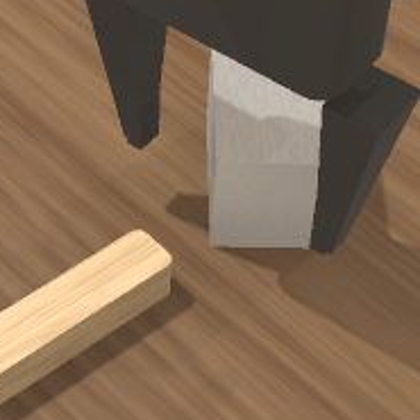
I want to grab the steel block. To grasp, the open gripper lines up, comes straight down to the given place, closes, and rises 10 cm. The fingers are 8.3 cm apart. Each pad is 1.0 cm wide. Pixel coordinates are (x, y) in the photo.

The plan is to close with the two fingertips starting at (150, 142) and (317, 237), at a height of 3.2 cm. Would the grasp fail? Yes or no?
Yes
